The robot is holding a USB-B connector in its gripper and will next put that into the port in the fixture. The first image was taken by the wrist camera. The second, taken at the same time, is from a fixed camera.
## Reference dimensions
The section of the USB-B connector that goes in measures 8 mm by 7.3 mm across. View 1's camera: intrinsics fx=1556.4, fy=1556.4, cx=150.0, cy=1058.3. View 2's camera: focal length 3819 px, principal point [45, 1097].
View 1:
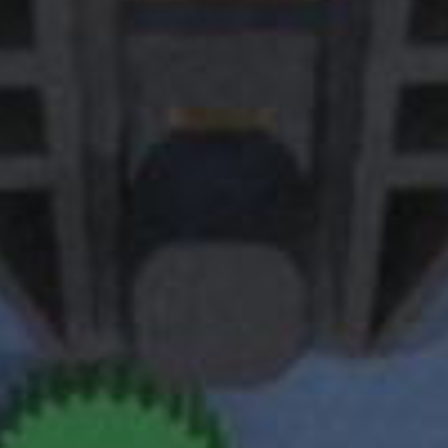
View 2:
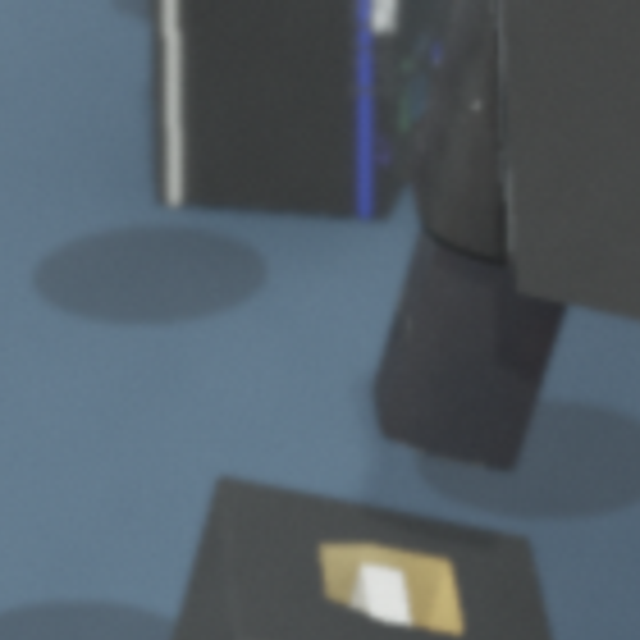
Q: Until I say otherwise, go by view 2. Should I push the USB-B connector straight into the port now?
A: Yes. It's lined up and straight, so guide it straight in.
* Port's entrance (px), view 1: [218, 157]
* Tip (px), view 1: [218, 179]
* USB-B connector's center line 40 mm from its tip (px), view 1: [217, 306]
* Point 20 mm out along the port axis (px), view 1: [217, 205]
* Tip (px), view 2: [439, 427]
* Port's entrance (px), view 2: [390, 584]
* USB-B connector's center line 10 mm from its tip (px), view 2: [493, 257]
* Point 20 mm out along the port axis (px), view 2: [494, 252]
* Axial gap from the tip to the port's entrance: 9.7 mm
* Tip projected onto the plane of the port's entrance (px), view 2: [390, 584]
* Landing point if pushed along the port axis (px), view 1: [218, 157]
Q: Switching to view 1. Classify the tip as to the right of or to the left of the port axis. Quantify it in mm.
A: 0.0 mm
